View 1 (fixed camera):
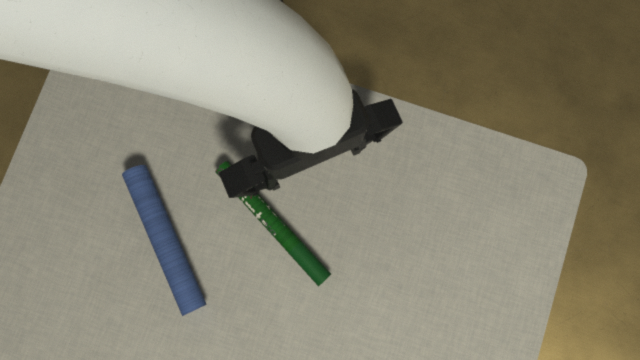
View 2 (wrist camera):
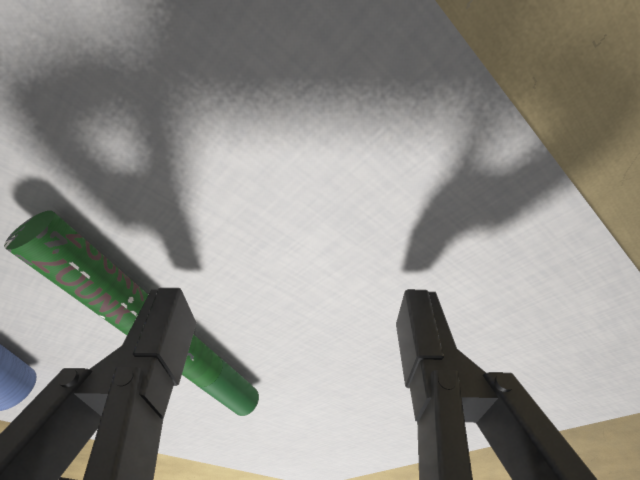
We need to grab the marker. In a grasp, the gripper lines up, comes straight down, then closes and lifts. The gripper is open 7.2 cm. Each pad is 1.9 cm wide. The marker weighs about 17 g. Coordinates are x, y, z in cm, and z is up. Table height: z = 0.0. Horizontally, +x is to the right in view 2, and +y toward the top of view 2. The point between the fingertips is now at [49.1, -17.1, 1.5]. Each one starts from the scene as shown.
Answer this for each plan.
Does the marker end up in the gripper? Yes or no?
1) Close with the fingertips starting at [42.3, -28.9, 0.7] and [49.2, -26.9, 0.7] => Yes
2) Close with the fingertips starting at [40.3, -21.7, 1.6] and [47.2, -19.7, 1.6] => No
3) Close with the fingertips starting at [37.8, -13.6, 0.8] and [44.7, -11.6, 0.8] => No
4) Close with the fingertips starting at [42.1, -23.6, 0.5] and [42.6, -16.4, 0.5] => No
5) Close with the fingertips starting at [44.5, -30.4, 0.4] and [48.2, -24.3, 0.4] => No
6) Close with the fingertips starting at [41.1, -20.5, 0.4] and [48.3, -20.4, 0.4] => Yes
